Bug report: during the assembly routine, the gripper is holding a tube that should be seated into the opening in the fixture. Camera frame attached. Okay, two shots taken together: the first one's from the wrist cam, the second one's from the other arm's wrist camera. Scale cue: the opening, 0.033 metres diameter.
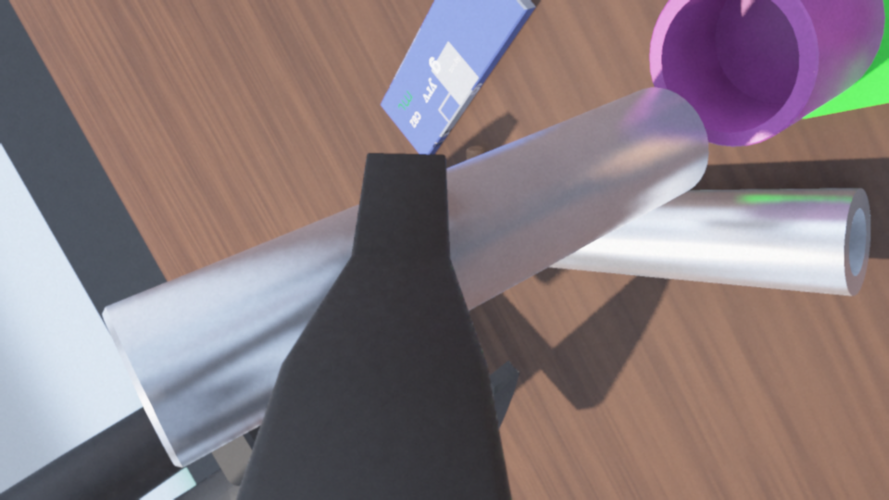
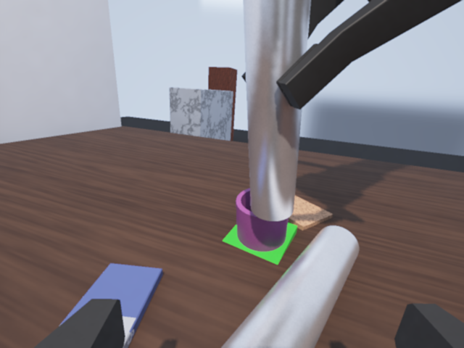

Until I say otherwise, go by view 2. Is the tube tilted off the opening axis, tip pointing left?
No

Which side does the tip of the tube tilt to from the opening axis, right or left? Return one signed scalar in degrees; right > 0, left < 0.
2

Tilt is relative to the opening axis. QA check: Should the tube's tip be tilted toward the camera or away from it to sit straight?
The tip should be tilted 2° toward the camera.

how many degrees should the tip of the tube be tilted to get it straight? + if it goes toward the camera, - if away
+2°

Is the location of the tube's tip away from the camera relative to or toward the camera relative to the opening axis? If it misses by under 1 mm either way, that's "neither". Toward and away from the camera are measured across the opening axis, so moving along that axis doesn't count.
Toward
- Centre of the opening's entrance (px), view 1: (724, 63)
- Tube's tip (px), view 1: (658, 142)
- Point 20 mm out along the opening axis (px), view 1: (672, 87)
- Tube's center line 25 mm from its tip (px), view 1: (588, 176)
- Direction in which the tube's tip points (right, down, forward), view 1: [0.80, -0.39, 0.45]
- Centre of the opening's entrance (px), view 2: (262, 200)
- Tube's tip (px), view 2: (271, 206)
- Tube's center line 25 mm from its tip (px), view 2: (272, 173)
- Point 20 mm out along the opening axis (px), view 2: (263, 177)
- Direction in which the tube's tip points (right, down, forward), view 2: [0.07, 0.86, 0.50]
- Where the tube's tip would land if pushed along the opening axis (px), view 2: (271, 217)
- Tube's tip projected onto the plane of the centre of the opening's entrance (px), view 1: (679, 131)
